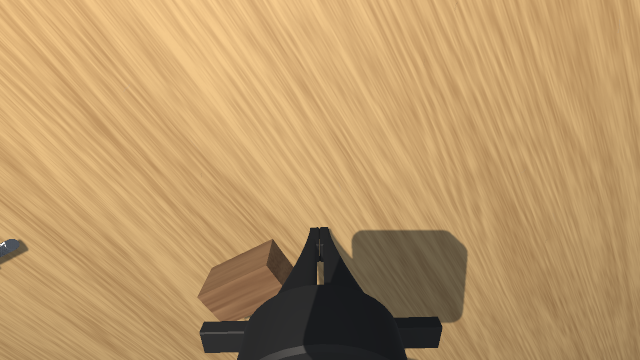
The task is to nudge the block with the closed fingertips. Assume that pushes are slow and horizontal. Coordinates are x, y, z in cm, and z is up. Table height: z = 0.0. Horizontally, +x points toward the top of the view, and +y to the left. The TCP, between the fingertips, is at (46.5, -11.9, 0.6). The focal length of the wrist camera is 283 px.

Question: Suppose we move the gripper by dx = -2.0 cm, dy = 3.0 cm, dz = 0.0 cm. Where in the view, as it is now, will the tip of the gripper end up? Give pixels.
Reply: (275, 260)

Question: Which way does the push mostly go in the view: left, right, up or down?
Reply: left

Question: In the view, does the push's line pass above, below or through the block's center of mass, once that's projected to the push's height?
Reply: Through it

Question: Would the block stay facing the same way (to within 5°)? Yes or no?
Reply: Yes

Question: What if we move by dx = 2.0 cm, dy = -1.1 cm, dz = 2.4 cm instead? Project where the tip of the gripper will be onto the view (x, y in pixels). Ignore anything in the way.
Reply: (339, 228)
